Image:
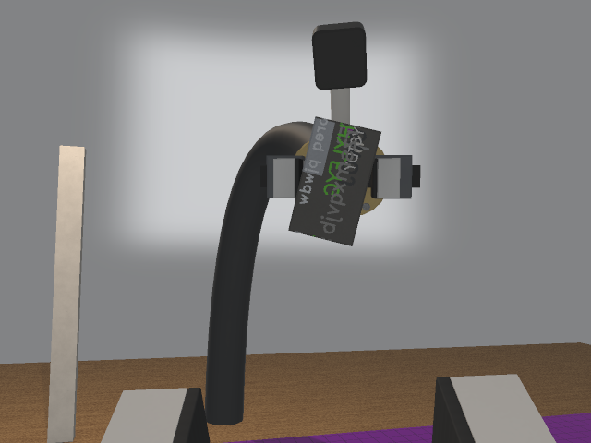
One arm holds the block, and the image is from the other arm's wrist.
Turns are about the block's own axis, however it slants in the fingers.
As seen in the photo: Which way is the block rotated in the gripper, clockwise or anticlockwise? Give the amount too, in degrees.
13 deg clockwise
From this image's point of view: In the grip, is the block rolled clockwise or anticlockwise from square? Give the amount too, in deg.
13 deg clockwise
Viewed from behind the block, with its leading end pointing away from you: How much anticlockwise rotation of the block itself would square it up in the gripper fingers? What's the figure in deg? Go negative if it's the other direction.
-13
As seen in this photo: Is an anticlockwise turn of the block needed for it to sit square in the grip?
Yes
